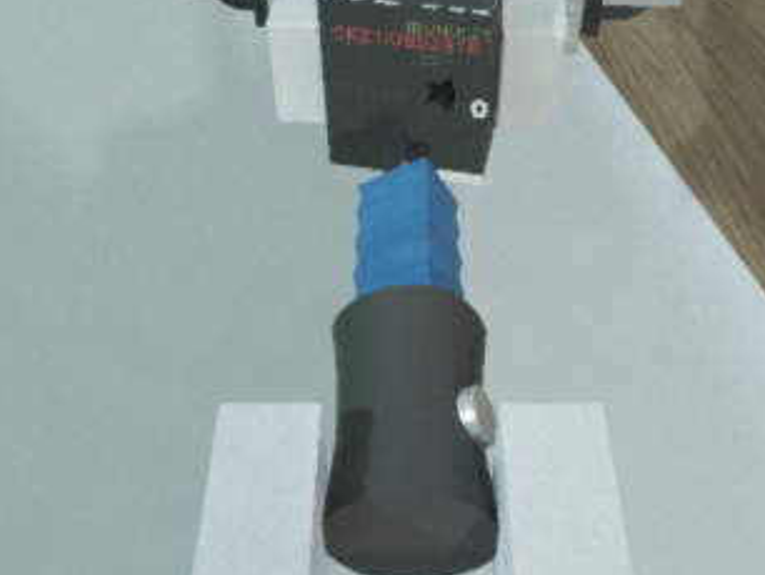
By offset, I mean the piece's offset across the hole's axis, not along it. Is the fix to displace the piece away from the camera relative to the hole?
Yes
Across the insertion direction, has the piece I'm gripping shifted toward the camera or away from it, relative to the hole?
It has shifted toward the camera.
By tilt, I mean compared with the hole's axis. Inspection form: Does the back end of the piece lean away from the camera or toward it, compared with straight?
The back end leans 3° toward the camera.
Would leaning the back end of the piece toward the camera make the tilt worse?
Yes
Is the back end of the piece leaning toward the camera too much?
Yes
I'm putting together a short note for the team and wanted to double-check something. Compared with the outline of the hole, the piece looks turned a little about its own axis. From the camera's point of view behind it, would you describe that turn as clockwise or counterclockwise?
Counterclockwise
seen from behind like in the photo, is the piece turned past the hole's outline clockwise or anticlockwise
anticlockwise
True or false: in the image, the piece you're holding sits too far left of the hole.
True
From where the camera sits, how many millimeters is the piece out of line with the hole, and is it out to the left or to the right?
2.8 mm, to the left
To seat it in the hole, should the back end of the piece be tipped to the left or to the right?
left
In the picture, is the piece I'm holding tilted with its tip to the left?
Yes
